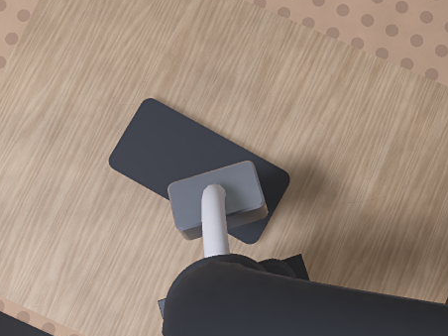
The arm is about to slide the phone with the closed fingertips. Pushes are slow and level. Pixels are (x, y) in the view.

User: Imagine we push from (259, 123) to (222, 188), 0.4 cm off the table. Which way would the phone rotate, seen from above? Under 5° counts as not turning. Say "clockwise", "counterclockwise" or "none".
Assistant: clockwise
